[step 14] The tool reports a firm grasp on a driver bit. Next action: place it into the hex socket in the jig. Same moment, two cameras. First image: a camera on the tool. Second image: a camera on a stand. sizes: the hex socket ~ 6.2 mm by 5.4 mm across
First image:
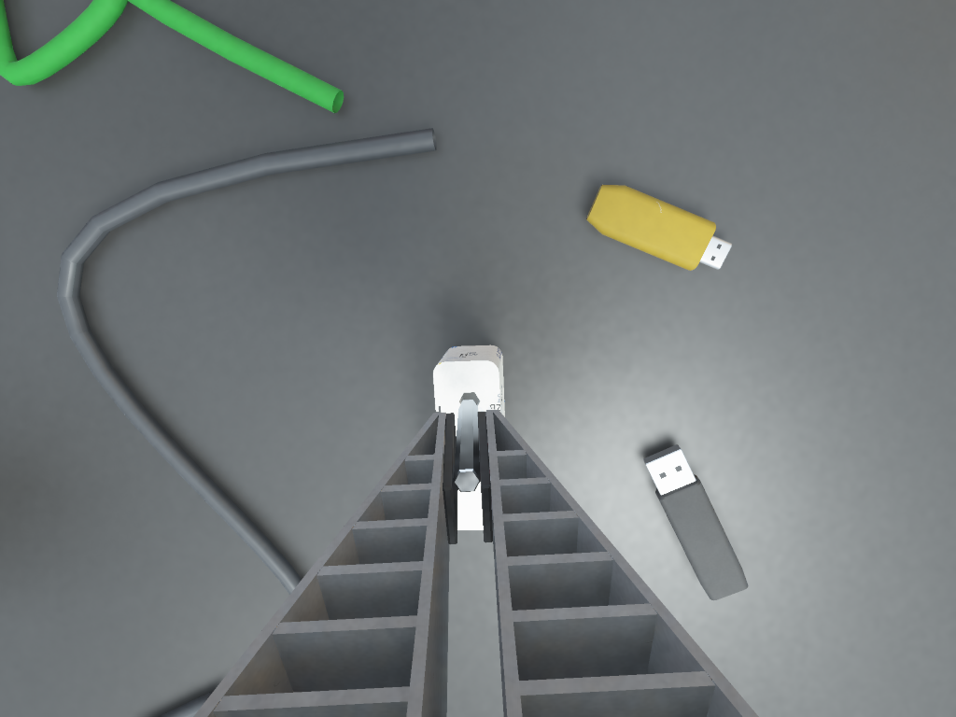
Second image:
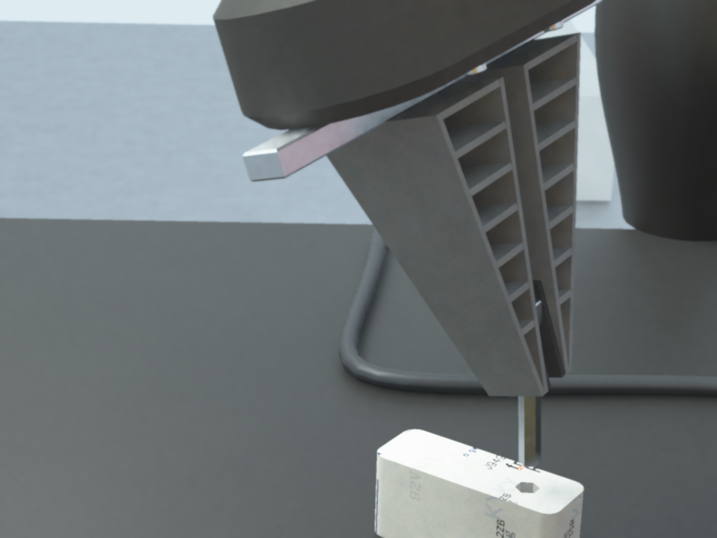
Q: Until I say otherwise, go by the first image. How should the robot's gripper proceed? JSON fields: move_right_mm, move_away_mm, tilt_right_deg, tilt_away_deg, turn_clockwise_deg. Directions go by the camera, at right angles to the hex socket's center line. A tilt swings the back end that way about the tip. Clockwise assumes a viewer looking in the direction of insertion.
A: {"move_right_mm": -0.2, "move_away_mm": 0.6, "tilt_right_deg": -6, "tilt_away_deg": 1, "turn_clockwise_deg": 0}

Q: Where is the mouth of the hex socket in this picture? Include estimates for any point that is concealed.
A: (469, 401)

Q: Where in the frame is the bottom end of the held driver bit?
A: (468, 407)

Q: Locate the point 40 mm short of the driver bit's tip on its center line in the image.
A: (467, 471)

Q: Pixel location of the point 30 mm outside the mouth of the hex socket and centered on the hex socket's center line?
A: (456, 439)

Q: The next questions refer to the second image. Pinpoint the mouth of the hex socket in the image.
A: (527, 487)

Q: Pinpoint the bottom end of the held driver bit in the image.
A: (529, 462)

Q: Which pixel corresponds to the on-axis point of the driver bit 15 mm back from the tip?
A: (529, 409)

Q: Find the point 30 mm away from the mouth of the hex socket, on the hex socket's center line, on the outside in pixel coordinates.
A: (535, 377)

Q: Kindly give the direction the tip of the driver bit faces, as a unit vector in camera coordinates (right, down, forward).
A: [0.05, 0.90, 0.43]

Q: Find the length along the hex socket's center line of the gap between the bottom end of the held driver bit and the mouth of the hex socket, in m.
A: 0.0073 m

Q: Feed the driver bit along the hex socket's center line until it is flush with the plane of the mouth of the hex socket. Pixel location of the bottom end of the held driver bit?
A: (528, 488)

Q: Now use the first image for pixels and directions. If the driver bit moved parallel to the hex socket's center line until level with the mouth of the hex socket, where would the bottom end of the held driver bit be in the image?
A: (471, 399)

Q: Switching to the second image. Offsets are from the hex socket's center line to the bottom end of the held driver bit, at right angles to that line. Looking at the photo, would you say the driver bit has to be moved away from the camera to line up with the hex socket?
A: Yes

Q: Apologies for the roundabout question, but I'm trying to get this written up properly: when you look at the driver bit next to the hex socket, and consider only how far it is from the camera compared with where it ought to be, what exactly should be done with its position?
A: Move it farther from the camera

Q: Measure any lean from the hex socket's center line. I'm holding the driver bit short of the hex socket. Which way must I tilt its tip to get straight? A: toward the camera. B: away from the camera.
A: A

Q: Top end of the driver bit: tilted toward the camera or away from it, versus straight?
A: Toward
